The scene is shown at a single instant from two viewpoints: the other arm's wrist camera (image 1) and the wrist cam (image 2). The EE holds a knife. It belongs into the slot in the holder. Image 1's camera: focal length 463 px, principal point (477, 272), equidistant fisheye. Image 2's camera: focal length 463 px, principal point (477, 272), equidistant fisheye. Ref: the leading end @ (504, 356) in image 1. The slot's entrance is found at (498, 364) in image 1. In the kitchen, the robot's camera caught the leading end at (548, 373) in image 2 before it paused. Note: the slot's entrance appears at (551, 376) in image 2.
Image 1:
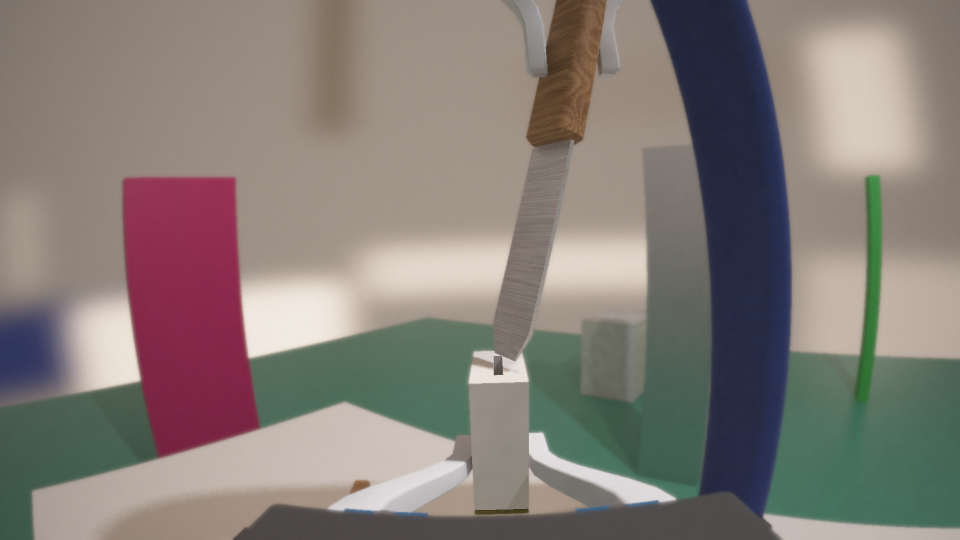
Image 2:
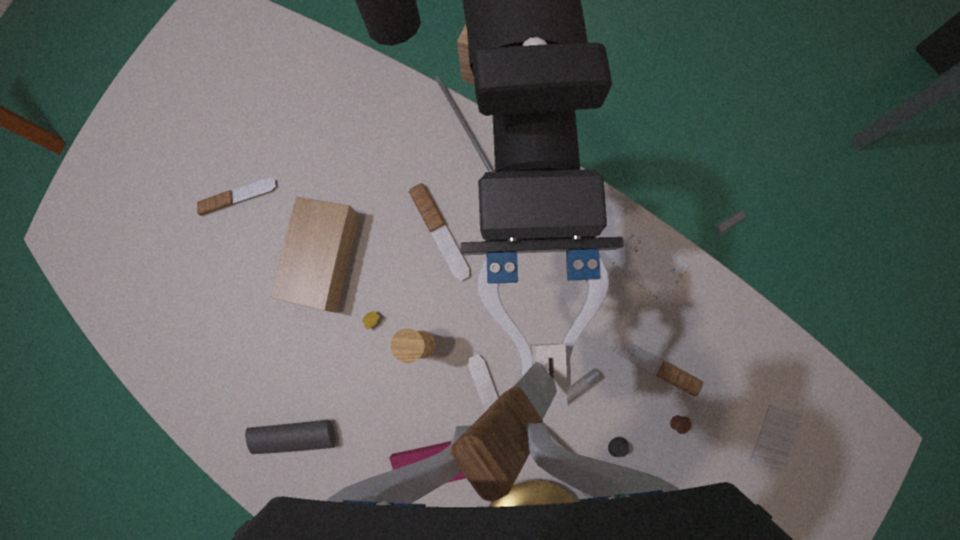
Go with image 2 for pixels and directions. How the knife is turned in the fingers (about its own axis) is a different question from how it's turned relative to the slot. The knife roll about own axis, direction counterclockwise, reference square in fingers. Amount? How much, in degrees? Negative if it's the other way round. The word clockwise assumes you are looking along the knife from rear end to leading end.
33
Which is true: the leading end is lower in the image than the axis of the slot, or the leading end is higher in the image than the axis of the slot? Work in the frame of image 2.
higher
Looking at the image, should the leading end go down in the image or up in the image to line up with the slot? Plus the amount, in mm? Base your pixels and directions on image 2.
1.6 mm down
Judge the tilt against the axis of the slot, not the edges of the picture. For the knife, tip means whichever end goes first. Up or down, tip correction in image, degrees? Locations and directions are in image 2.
Down 8°
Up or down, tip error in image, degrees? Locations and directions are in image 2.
Up 8°
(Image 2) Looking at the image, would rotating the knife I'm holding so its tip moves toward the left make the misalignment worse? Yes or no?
No
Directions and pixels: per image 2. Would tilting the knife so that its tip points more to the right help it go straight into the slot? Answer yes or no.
no
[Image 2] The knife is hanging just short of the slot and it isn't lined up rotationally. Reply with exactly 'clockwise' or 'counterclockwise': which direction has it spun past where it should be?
counterclockwise
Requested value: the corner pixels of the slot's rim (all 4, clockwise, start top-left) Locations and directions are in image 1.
(493, 356), (502, 355), (503, 375), (493, 375)
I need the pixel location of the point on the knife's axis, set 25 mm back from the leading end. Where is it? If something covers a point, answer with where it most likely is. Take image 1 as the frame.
(525, 270)
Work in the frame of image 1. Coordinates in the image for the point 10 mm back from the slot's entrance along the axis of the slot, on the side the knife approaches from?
(497, 330)
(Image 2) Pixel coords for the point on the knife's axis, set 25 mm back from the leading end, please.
(540, 385)
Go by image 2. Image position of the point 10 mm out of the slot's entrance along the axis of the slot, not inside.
(554, 378)
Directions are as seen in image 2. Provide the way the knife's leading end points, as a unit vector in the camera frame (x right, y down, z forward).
[0.29, -0.01, 0.96]
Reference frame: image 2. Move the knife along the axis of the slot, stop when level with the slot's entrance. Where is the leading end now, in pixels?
(547, 373)
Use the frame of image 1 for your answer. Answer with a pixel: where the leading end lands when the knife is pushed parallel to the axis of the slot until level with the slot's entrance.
(505, 366)
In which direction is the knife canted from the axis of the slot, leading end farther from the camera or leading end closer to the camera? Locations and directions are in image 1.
closer
